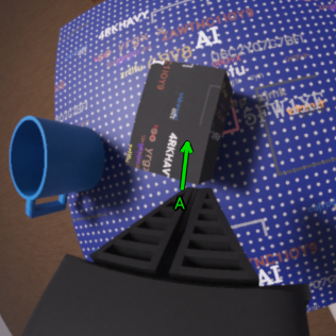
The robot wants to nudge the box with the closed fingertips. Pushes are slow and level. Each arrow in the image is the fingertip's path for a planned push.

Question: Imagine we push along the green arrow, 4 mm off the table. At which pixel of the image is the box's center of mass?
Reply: (183, 123)

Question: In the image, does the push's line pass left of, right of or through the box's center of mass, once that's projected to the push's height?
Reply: Through it

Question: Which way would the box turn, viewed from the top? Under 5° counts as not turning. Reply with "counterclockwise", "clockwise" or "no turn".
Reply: no turn
